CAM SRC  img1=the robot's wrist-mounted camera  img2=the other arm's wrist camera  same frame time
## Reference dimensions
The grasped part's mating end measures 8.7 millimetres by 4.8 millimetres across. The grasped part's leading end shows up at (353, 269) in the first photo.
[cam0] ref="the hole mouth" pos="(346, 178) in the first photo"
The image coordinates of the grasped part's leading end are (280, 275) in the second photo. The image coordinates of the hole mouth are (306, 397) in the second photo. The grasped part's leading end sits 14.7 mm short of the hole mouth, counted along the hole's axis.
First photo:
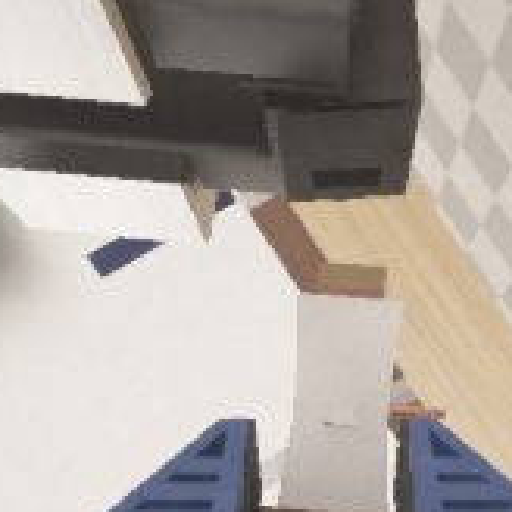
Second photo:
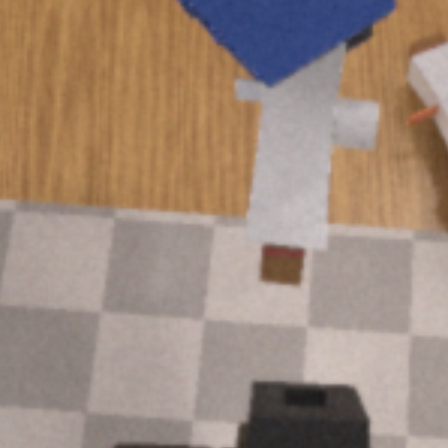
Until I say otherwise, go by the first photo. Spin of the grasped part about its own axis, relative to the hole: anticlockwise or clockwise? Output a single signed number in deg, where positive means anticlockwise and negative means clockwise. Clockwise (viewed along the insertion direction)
-1
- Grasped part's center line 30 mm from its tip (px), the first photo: (333, 493)
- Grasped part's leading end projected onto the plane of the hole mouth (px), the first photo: (346, 164)
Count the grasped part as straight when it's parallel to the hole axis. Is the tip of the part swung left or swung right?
It's swung right.
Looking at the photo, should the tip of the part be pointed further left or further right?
It should be pointed further left.
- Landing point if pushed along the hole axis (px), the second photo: (274, 396)
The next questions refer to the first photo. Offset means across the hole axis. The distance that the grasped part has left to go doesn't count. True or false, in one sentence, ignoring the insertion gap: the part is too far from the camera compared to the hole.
False, it is not too far from the camera.
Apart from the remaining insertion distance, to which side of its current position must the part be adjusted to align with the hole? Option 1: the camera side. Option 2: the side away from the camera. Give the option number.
2
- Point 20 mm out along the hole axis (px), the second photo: (316, 232)
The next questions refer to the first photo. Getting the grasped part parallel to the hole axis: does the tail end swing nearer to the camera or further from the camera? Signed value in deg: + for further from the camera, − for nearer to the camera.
-3
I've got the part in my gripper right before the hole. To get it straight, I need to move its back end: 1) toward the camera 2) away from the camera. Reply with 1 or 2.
1
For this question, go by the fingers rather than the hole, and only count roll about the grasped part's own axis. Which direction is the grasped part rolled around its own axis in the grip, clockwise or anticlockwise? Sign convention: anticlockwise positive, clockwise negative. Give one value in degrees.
0
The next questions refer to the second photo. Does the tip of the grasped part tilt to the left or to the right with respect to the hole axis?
Left
